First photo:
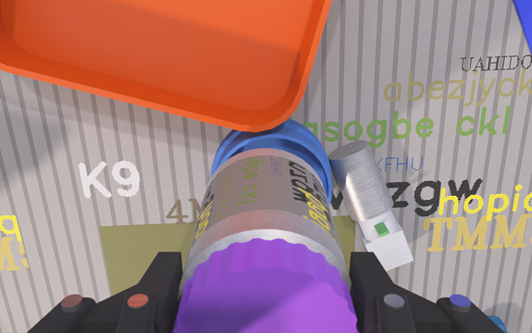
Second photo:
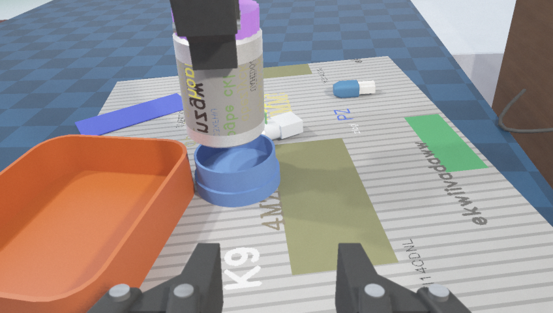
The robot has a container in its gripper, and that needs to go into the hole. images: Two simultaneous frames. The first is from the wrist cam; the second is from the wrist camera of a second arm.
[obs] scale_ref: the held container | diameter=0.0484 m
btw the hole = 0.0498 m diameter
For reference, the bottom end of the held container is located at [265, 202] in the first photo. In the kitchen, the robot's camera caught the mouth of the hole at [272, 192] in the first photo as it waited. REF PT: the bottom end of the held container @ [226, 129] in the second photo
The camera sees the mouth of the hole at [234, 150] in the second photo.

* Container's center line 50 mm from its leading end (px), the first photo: [265, 281]
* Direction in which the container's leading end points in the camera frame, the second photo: [0.01, 0.83, 0.56]
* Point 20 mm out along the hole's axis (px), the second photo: [230, 123]
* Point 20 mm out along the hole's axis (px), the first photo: [274, 211]
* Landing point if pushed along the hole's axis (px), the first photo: [264, 185]
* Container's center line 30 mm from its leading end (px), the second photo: [222, 84]
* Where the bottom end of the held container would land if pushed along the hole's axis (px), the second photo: [229, 153]
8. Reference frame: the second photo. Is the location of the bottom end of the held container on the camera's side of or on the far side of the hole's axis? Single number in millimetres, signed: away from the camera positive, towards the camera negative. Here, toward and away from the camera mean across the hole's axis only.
-3.4
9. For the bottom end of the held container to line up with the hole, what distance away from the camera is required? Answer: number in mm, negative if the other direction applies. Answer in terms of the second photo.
3.4
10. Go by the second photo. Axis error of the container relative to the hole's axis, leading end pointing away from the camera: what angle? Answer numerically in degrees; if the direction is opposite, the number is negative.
1
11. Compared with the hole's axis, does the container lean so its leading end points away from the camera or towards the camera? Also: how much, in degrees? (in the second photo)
Away, 1 degree
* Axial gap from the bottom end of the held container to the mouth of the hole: 17.9 mm
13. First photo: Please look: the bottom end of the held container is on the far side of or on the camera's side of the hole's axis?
Camera's side
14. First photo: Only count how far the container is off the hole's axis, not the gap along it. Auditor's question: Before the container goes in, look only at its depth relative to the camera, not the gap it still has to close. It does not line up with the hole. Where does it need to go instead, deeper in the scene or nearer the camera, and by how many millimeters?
Deeper in the scene, 3.3 mm
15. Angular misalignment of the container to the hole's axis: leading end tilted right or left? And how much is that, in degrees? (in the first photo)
Right, 1 degree
